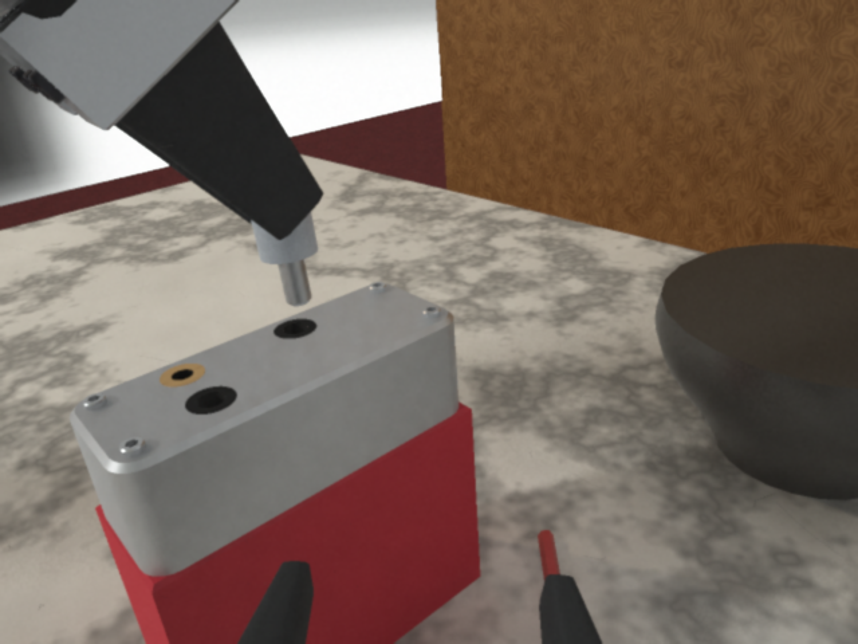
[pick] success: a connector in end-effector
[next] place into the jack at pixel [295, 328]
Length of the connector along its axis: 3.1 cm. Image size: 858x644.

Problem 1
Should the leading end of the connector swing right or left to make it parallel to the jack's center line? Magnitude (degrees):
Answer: Left, 2 degrees
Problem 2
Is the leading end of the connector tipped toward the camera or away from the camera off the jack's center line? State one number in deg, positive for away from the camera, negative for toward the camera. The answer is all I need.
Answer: -2
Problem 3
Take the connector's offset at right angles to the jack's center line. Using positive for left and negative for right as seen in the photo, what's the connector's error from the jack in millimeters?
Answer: -1.9 mm
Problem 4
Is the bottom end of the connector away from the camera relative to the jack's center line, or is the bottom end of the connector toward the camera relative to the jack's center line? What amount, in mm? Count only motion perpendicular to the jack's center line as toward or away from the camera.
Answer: Toward, 14.9 mm
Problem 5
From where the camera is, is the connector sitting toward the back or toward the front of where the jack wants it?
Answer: front
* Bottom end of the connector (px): (299, 302)
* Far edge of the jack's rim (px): (294, 323)
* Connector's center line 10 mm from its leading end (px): (290, 258)
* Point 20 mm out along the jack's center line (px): (281, 249)
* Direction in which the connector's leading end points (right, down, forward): [0.12, 0.90, 0.42]
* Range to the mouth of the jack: 17.0 cm
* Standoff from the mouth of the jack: 13.3 mm
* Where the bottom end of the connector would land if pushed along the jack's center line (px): (309, 356)
